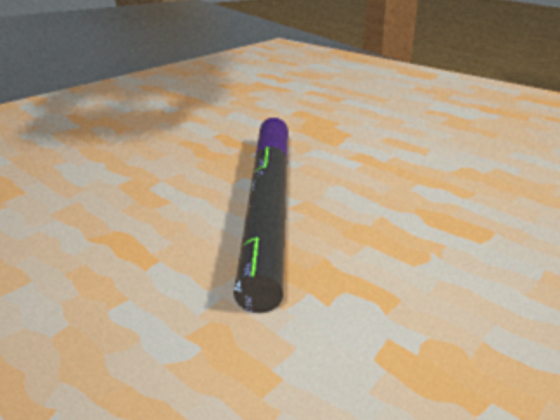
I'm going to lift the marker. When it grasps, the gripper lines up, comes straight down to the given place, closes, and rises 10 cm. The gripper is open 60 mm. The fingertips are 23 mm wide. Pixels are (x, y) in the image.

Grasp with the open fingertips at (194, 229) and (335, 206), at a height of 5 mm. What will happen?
It's held firmly, and lifts cleanly.
